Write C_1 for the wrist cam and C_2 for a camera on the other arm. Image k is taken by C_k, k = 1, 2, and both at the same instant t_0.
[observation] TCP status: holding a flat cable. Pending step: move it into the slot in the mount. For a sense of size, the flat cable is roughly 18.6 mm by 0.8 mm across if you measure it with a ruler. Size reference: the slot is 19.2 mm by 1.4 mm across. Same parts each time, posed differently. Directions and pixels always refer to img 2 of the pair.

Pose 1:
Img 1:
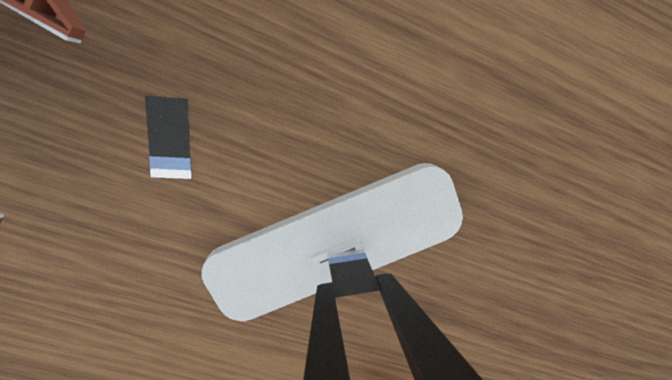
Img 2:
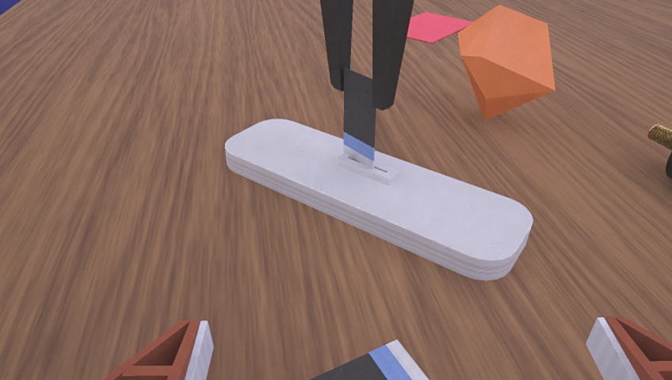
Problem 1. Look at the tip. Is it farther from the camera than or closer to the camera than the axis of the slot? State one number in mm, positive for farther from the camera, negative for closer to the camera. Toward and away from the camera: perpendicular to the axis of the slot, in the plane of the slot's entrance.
2
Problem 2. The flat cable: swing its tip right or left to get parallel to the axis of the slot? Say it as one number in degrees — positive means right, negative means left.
-2
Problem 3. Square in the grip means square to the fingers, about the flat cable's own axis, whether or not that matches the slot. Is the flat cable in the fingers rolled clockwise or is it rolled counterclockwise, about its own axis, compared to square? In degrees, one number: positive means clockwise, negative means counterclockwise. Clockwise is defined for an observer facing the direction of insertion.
0
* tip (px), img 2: (358, 160)
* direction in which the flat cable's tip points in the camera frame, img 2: [0.01, 0.83, 0.56]
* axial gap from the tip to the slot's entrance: 0 mm

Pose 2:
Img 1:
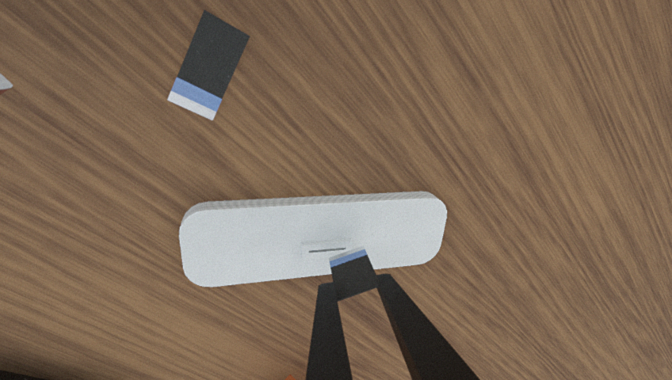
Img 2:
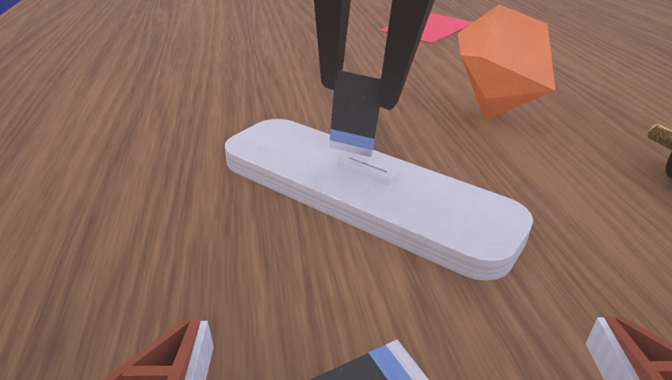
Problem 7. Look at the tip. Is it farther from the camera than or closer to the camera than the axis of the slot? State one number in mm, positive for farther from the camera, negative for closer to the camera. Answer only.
5
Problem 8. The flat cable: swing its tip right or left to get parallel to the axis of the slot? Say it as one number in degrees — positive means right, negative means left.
4
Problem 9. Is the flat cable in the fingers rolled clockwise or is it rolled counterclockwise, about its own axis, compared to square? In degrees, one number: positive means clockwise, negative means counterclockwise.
-12
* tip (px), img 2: (350, 151)
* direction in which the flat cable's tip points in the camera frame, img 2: [-0.07, 0.69, 0.72]
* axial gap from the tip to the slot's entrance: 3 mm

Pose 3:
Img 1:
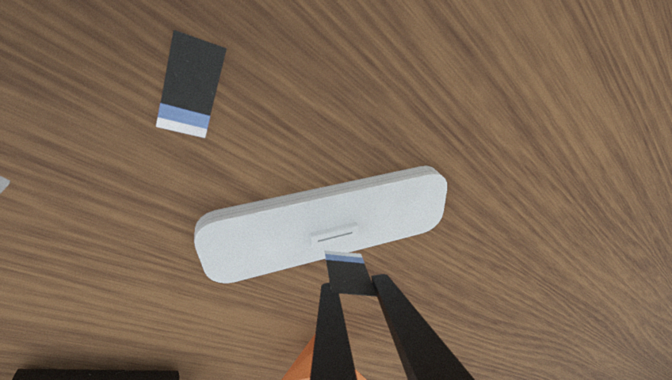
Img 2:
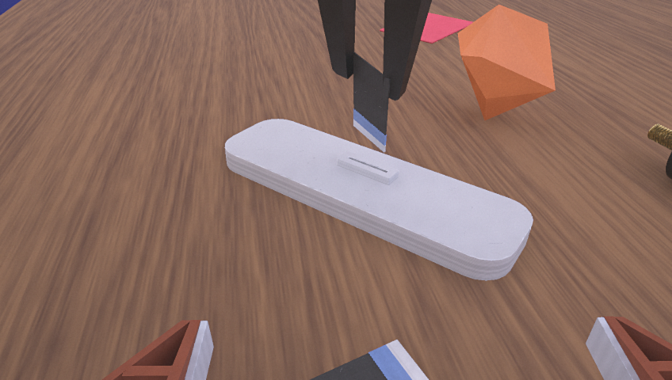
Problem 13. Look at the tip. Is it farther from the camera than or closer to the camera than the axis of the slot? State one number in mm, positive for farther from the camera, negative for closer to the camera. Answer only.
0
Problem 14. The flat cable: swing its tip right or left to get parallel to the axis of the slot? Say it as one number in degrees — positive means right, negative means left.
-1
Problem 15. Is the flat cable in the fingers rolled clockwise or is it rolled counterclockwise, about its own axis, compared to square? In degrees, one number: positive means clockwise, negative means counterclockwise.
16
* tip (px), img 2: (369, 138)
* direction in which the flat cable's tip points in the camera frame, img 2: [0.04, 0.57, 0.82]
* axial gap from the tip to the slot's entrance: 12 mm

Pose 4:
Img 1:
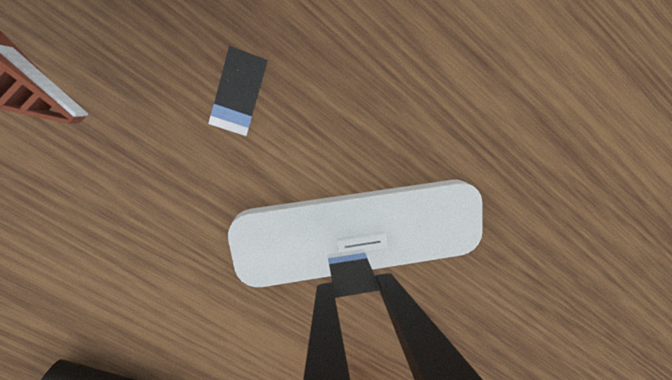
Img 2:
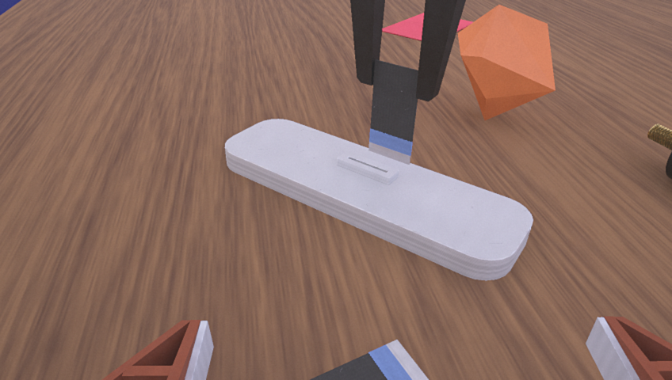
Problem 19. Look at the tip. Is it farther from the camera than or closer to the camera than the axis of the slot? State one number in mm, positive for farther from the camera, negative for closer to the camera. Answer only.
-5
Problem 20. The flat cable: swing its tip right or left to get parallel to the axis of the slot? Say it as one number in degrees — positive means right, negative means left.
0
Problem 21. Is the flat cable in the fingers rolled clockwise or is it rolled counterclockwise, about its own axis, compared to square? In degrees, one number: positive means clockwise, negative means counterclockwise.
0
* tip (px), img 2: (388, 157)
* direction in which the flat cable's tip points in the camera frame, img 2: [-0.02, 0.82, 0.57]
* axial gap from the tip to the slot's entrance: 7 mm

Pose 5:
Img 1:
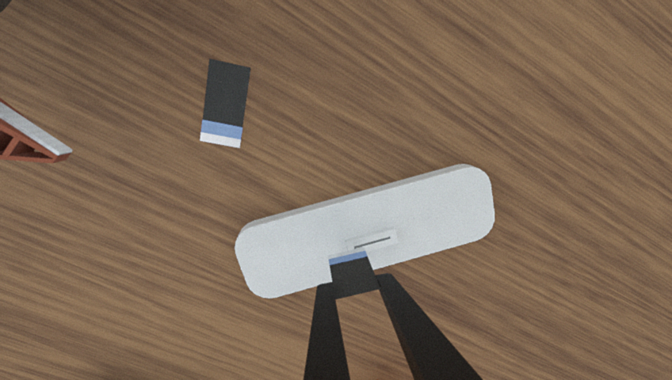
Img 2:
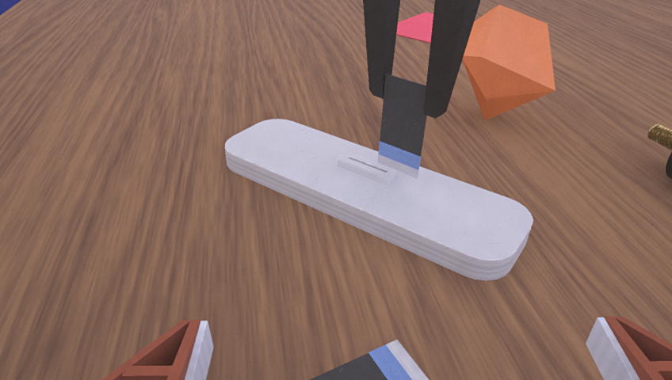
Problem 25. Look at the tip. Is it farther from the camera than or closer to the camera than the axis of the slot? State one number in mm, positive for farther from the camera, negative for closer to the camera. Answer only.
-7
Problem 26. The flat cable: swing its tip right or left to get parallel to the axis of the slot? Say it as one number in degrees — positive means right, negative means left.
0
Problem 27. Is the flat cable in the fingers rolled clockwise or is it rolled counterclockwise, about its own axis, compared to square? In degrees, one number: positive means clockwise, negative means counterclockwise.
-5
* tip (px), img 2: (397, 170)
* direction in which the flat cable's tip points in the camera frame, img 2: [-0.03, 0.82, 0.57]
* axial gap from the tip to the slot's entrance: 3 mm

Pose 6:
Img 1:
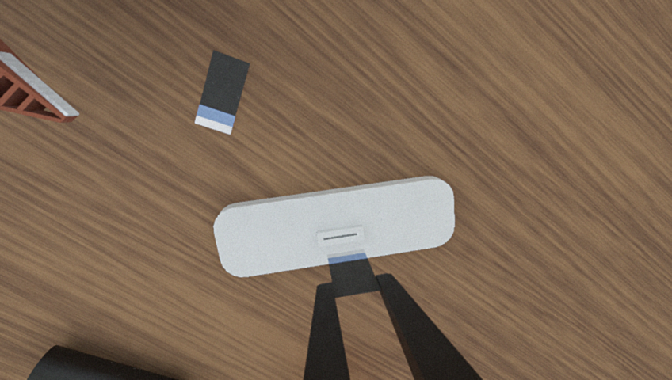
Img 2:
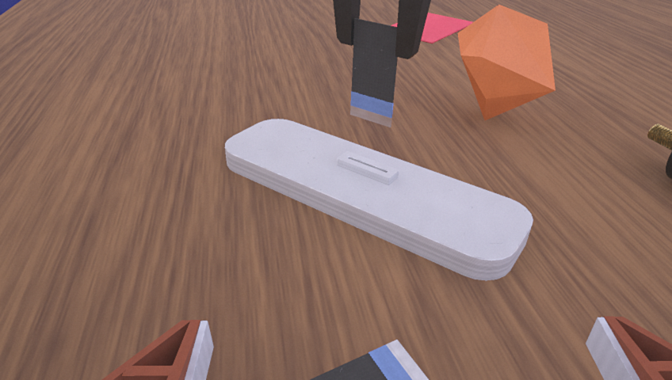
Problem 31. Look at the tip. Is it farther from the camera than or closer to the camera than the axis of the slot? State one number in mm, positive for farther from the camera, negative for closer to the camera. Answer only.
0
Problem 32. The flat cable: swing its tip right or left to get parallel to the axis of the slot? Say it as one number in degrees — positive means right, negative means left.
0
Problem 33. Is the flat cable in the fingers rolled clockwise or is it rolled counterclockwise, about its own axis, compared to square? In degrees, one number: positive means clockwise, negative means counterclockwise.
0
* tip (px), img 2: (370, 120)
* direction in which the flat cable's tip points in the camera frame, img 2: [-0.02, 0.82, 0.57]
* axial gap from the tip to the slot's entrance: 20 mm
